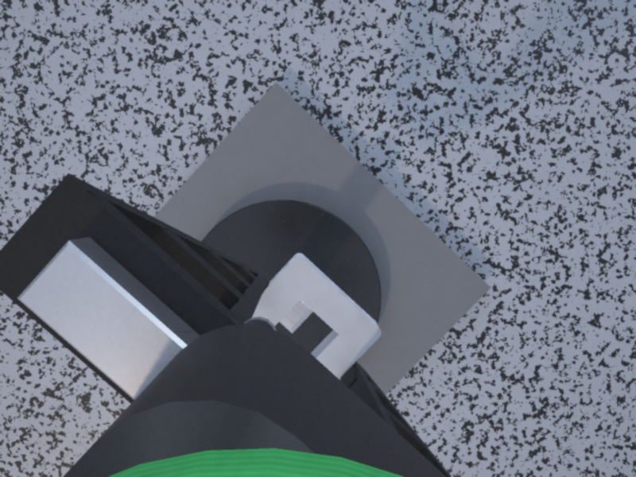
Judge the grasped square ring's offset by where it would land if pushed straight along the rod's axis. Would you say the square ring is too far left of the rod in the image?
No
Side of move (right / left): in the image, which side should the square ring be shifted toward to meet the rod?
Left
